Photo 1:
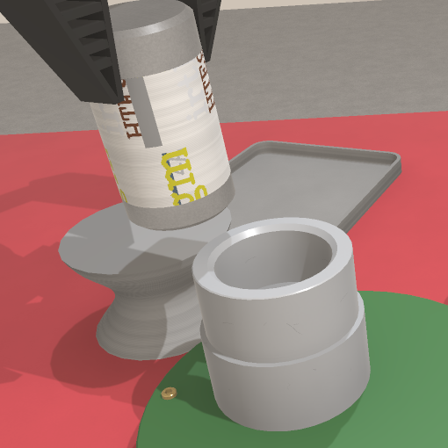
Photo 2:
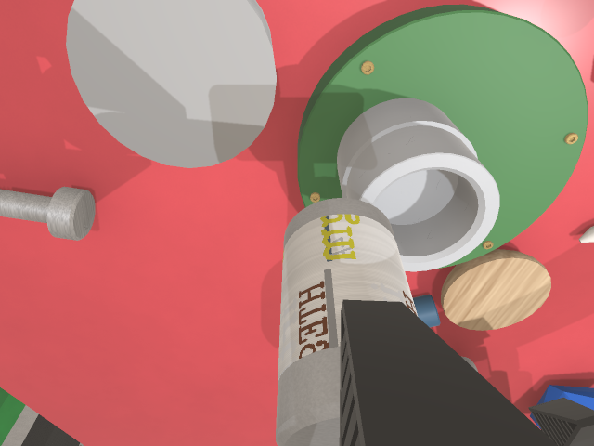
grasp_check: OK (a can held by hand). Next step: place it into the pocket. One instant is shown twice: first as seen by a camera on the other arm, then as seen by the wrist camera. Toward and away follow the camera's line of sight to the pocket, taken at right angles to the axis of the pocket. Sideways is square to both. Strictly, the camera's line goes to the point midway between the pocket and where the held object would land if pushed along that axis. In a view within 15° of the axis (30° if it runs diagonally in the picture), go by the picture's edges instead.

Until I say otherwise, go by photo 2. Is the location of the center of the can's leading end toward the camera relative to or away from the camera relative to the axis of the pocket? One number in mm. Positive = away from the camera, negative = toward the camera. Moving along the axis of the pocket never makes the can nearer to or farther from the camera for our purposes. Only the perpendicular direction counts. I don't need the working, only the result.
-14

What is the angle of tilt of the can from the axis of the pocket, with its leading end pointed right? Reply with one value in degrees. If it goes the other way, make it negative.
1

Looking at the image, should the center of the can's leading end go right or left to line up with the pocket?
Right

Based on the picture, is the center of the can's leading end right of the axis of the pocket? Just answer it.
No

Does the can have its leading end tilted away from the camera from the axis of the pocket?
No

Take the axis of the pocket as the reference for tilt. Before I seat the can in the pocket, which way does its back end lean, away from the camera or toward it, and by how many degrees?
Away from the camera, by 4 degrees.

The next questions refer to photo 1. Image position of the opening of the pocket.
[272, 253]

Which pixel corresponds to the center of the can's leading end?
[182, 204]

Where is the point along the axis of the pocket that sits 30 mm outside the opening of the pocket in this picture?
[260, 176]

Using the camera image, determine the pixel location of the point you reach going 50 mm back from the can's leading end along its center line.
[145, 73]

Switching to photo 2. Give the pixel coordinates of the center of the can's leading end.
[337, 237]

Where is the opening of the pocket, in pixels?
[425, 219]

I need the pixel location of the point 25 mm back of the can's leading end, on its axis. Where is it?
[343, 292]

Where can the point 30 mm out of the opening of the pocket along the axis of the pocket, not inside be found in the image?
[449, 271]

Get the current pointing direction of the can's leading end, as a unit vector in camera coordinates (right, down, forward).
[0.00, -0.64, 0.77]

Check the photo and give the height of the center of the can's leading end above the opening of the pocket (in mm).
14 mm

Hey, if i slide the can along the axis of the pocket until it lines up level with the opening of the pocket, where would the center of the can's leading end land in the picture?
[334, 215]

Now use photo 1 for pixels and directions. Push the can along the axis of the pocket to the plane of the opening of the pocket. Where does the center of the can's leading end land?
[190, 239]
